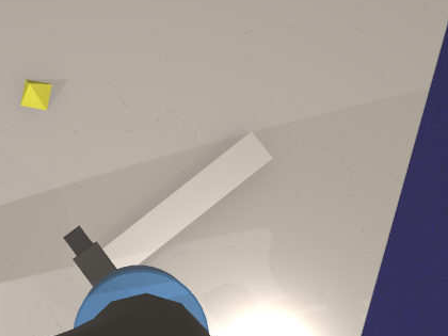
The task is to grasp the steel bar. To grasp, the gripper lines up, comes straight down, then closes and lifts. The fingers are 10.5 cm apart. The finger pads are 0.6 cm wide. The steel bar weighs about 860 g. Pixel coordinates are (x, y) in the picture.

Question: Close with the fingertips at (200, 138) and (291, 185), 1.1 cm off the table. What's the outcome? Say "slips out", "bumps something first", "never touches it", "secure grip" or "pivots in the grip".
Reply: pivots in the grip
